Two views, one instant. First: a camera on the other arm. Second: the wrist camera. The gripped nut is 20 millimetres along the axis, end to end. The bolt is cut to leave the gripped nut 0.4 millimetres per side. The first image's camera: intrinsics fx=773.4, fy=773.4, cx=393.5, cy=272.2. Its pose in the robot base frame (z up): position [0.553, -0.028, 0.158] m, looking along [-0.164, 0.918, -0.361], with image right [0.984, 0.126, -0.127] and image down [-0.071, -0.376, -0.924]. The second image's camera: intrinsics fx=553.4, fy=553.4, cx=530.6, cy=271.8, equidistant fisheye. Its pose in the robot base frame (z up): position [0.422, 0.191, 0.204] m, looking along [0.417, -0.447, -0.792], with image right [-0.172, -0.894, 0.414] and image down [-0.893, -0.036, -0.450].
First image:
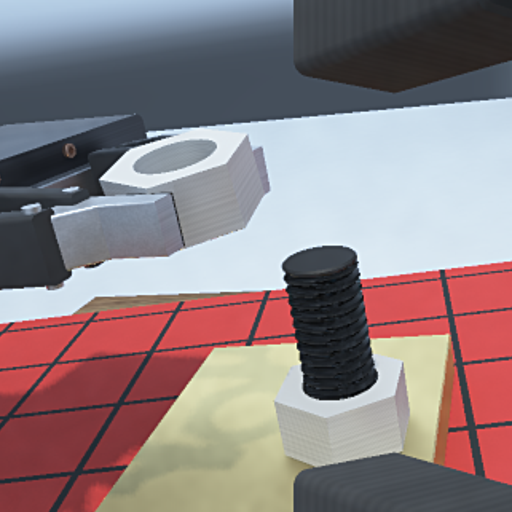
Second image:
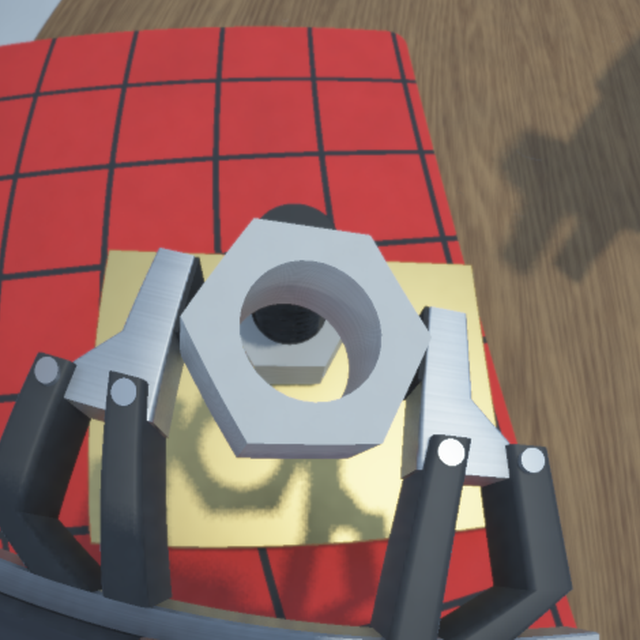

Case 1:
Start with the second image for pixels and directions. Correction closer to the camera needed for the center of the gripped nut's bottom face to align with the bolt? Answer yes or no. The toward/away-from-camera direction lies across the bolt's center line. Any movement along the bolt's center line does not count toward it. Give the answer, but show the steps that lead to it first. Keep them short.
The second image: bottom at [289, 362], bolt at [295, 240]
The first image: bottom at [196, 217], bolt at [318, 257]
Let g be the gap along the axis, d the offset away from the second image's camera, and s the offset to the right in the second image
s ≈ 1.1 mm
In the second image it looks -23.9 mm out along the axis: 0.5 g + 0.87 d - 0.01 s = -23.9
In the first image it looks 18.4 mm out along the axis: 0.94 g - 0.11 d - 0.31 s = 18.4
Solving: g = 15.7 mm, d = -36.5 mm
Answer: No
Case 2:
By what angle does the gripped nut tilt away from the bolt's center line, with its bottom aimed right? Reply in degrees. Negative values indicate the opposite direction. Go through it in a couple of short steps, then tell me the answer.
Bottom at [289, 362]
20 mm back along its center line: [311, 329]
If it were straight, that would be at [292, 325]
The difference has a component of 19.6 px right
At about 5.9 px/mm, that's 19.6 / 5.9 = 3.3 mm
Its top leans asin(3.3 / 20) = 9° that way, so its bottom points left
Answer: -9
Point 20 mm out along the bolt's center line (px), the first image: [307, 194]
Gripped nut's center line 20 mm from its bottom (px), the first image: [175, 157]
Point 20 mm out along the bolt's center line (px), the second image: [301, 194]
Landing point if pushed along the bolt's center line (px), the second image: [288, 383]
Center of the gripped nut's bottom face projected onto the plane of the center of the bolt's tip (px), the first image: [207, 264]
